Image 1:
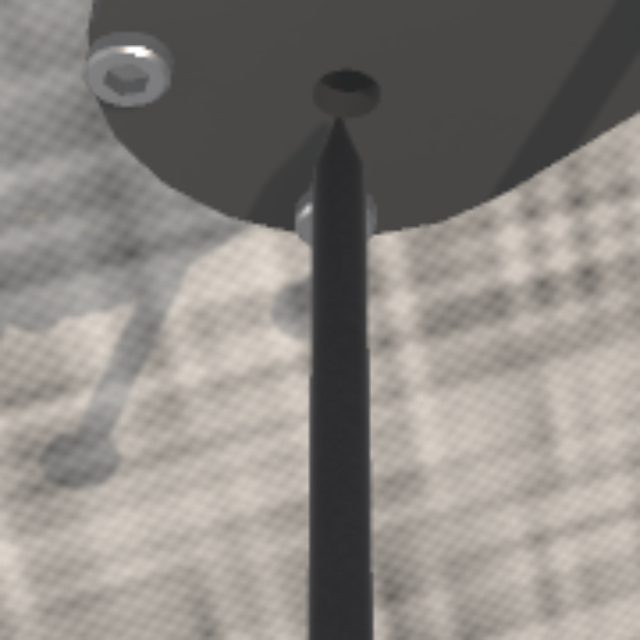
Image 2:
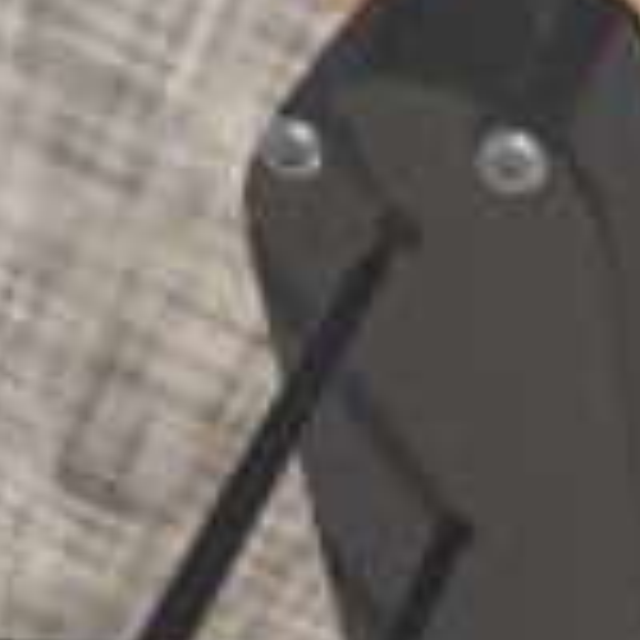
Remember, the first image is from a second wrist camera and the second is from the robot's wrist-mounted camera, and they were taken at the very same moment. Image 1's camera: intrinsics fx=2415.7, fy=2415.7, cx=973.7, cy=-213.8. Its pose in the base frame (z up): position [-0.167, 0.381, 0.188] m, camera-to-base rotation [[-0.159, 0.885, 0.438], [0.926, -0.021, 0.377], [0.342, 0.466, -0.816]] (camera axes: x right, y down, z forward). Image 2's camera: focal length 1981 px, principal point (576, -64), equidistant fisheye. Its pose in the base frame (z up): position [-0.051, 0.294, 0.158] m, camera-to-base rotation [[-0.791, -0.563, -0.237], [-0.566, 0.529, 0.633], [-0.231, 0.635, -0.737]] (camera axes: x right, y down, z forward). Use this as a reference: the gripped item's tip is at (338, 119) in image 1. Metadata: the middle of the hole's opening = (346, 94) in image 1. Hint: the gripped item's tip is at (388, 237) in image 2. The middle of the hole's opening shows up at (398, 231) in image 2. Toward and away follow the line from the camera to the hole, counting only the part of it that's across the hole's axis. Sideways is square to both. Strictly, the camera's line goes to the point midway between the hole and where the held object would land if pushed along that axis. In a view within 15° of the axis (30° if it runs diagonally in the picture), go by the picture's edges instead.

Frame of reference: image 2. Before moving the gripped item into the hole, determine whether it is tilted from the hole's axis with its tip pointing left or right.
Left
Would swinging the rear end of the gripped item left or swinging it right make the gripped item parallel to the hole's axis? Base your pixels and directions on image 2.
Left
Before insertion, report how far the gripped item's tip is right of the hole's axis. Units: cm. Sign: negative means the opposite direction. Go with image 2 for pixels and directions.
-0.04
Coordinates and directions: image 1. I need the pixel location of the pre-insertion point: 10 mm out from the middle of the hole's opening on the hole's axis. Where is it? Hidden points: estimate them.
(336, 227)
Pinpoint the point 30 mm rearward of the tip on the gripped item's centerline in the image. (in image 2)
(219, 542)
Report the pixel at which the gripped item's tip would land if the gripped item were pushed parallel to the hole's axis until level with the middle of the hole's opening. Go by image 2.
(396, 225)
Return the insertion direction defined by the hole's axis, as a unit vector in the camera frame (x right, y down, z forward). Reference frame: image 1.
[-0.15, -0.61, 0.78]
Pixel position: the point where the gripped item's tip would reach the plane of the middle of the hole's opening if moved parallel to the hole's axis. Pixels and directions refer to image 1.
(340, 99)
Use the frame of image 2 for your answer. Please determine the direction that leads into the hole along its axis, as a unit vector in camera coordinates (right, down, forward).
[0.26, -0.43, 0.86]
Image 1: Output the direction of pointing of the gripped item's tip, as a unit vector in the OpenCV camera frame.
[-0.21, -0.58, 0.79]
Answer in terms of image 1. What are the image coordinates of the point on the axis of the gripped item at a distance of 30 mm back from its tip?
(340, 562)
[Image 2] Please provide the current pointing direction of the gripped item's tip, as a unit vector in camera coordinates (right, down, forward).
[0.27, -0.49, 0.83]
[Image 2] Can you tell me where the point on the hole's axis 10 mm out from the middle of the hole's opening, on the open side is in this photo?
(347, 313)
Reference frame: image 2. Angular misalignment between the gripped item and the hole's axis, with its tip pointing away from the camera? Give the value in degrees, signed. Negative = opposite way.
-4
